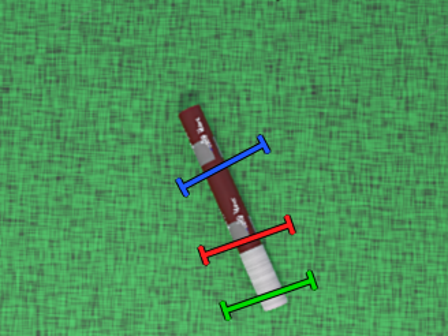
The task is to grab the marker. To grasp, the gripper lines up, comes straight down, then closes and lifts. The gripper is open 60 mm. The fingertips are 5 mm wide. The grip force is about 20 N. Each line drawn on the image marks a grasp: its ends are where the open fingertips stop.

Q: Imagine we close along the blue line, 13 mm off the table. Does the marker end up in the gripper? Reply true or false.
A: false
